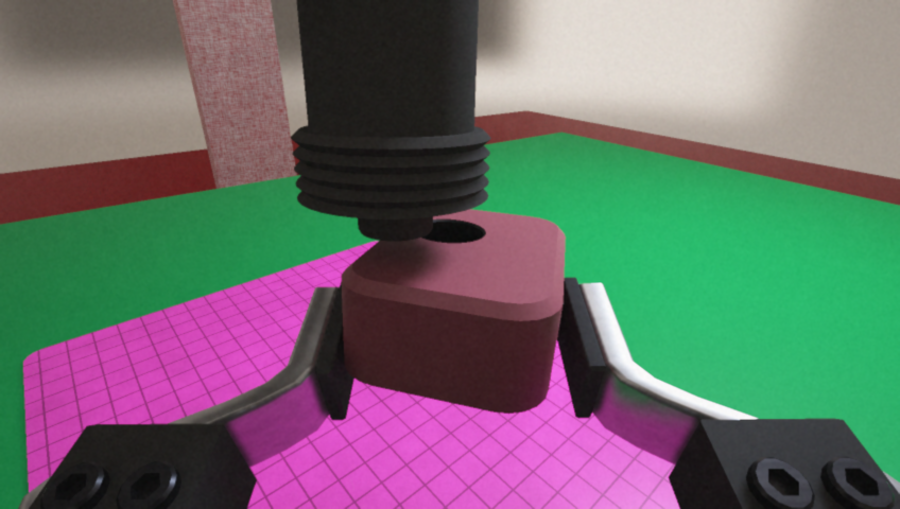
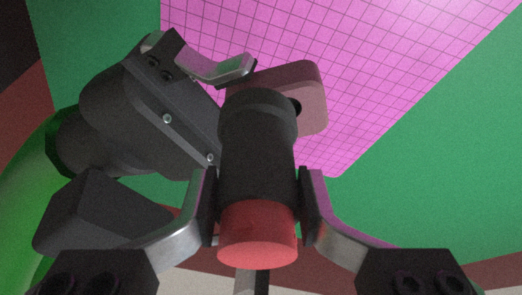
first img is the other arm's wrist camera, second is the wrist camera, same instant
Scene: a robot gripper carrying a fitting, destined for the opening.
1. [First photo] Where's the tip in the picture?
[396, 229]

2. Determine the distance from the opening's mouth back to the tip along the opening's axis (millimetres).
2.5 mm

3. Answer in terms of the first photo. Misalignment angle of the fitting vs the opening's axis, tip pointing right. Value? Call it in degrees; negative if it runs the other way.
2.1

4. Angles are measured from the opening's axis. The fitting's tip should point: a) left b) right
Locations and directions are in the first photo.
a

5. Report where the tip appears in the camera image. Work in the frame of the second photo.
[257, 108]

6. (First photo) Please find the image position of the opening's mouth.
[449, 230]

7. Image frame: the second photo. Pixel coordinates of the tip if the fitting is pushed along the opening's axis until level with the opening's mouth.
[257, 104]

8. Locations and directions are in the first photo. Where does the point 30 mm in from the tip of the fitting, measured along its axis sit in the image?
[390, 24]

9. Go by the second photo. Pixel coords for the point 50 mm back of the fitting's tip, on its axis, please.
[257, 227]

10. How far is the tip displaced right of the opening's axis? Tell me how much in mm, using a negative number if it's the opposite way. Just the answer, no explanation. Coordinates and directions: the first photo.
-9.1

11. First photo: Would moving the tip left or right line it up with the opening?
right

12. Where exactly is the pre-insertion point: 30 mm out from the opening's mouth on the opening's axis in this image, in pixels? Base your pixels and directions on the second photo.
[292, 168]

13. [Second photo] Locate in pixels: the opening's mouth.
[285, 109]

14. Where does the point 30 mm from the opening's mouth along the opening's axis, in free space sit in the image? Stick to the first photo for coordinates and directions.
[458, 51]

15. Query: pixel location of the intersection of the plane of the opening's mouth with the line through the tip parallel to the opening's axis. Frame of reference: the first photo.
[395, 244]

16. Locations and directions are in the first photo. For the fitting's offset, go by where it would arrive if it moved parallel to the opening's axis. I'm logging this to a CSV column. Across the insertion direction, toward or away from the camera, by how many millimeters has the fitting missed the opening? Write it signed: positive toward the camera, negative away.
8.1

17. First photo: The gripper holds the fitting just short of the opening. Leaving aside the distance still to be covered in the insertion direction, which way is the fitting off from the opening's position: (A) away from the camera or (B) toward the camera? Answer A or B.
B
